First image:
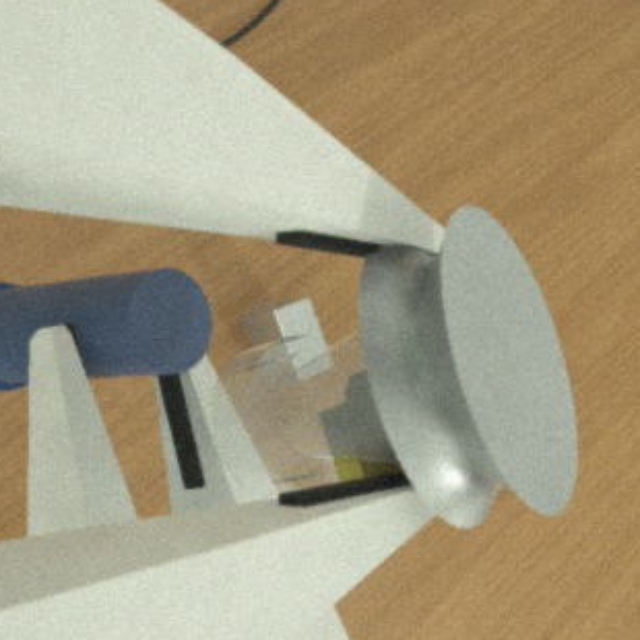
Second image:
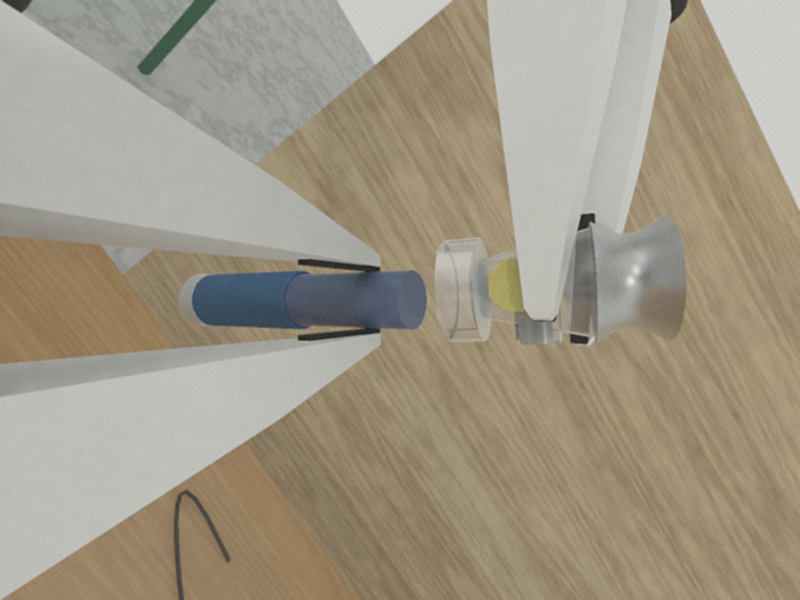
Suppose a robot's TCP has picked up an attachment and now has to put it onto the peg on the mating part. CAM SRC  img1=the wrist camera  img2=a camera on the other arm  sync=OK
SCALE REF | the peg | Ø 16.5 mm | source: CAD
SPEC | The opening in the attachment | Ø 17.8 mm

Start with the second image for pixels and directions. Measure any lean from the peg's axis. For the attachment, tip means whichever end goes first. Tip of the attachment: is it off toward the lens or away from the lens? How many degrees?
Toward the lens, 10.5°

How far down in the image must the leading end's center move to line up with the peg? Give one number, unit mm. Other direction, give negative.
2.1

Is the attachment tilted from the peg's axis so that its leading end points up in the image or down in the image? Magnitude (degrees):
2.8° down

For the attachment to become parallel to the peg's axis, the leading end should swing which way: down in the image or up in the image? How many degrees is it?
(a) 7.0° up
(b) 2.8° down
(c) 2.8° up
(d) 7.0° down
c

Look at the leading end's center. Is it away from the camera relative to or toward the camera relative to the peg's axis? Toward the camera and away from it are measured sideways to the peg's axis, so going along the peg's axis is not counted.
toward
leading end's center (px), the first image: (273, 422)
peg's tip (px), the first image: (172, 320)
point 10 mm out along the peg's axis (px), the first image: (220, 316)
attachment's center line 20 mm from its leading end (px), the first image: (374, 396)
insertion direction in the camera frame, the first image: [-0.88, 0.05, 0.47]
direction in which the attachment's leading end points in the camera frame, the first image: [-0.82, 0.22, 0.53]
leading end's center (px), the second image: (447, 291)
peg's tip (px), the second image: (413, 299)
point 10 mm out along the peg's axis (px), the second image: (445, 299)
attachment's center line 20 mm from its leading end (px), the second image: (539, 286)
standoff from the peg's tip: 18.1 mm
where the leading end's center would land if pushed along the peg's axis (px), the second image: (381, 292)
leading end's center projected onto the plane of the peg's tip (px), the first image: (184, 425)

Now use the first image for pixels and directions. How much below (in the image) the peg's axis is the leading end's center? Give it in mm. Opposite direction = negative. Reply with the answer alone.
16.3

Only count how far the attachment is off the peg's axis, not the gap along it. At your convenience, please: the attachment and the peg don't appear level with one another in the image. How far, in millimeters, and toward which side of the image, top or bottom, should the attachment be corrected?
Toward the top, 16.3 mm

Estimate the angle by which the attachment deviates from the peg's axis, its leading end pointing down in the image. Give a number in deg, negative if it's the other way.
9.7
